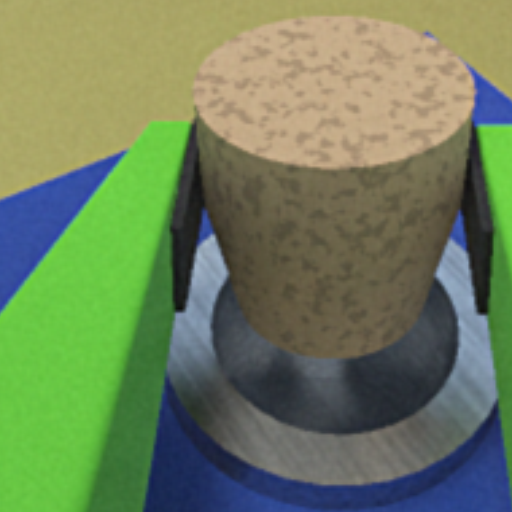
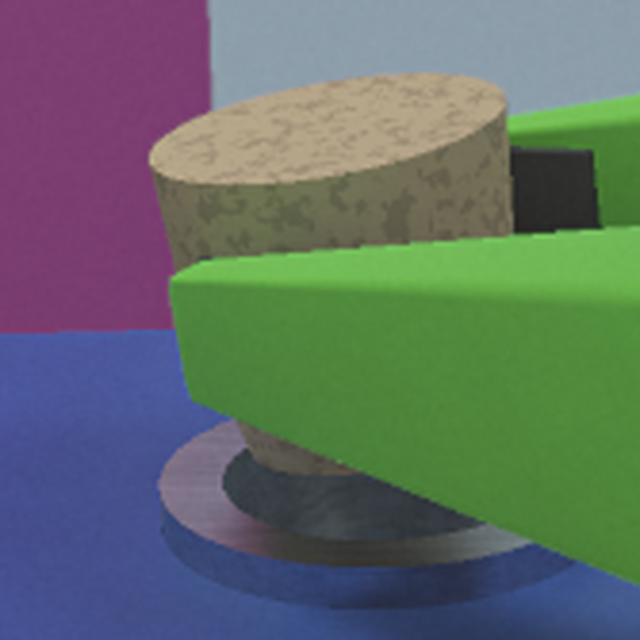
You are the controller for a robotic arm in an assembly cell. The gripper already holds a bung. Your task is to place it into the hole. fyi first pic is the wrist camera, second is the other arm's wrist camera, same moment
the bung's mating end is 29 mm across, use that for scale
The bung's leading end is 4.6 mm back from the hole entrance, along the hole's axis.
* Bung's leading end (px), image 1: (331, 287)
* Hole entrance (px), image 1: (335, 322)
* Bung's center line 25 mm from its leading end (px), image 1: (334, 100)
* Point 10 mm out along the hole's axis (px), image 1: (341, 259)
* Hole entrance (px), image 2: (383, 474)
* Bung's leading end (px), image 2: (370, 427)
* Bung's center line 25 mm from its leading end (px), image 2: (329, 152)
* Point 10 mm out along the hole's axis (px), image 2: (382, 369)
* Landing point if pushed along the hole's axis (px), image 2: (370, 475)
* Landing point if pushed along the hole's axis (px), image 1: (329, 315)

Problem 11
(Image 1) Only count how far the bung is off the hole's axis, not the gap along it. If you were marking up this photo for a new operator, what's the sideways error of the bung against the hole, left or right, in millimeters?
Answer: Left, 0.8 mm

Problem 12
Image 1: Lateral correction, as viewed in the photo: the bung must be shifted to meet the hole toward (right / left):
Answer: Right

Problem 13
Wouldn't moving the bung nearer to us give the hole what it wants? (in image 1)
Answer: Yes

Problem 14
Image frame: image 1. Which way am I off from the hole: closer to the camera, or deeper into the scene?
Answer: Deeper into the scene.

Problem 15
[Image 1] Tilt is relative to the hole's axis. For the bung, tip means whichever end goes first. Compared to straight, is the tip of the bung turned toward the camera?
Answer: Yes

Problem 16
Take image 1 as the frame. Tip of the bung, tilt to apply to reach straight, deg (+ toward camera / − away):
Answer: -6.6°

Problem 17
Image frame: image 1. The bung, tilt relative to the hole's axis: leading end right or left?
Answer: Right

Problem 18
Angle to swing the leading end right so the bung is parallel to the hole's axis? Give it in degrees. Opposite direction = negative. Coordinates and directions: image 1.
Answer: -3.3

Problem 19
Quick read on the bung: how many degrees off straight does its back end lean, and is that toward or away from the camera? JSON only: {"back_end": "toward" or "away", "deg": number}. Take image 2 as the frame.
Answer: {"back_end": "away", "deg": 1.7}

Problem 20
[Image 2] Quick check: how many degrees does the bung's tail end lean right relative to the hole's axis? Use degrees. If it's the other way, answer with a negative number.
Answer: -7.1

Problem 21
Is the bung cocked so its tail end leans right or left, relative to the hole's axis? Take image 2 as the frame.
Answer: Left
